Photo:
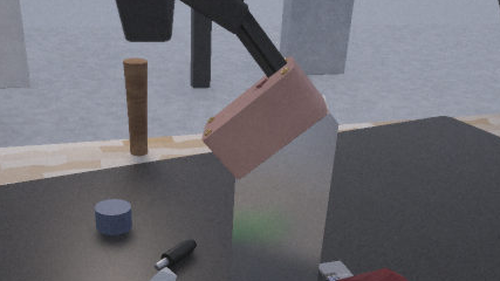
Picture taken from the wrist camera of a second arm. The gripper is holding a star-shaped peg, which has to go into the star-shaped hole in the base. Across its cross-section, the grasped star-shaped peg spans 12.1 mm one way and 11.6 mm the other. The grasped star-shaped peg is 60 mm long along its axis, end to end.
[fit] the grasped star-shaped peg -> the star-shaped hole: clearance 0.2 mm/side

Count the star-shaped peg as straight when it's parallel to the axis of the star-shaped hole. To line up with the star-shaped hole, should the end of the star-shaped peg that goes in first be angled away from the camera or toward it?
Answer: away
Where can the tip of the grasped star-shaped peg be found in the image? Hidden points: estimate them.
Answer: [278, 70]
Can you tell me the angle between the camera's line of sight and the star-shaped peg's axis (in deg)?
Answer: 88
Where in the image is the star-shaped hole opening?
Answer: [261, 84]
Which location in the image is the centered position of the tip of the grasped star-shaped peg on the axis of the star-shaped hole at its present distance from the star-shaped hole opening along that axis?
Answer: [252, 73]
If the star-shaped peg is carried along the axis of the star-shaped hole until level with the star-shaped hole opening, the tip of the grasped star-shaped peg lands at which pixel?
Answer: [287, 82]
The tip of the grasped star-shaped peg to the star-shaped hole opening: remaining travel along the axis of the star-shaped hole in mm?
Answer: 7.7 mm
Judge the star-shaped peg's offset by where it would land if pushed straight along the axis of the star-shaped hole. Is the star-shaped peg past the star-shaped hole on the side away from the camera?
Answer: No
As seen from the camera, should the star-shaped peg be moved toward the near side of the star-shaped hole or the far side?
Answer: far
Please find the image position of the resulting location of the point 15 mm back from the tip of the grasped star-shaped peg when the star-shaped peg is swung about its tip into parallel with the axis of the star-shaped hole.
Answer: [259, 46]
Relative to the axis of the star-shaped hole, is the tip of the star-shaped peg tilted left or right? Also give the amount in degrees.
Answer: 2° left
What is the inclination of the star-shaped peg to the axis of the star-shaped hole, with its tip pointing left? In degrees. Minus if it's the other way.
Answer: 2
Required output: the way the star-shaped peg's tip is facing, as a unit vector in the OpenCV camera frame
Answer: [0.62, 0.76, 0.21]
